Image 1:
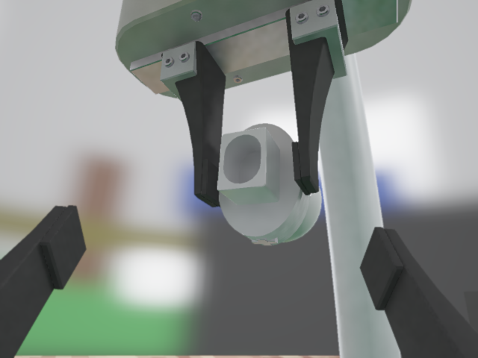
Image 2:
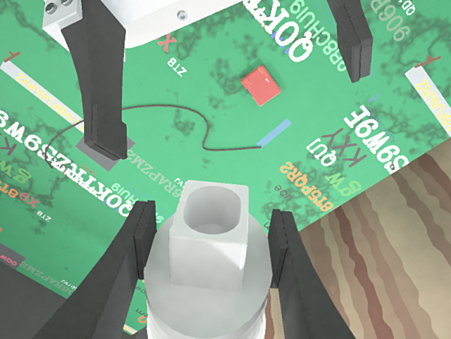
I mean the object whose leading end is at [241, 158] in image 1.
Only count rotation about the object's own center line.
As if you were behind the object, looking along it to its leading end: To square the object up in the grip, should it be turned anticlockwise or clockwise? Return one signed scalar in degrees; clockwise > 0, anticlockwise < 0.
+3

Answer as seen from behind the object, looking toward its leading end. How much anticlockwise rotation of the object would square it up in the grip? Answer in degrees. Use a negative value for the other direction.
-3

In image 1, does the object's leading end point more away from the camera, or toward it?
toward
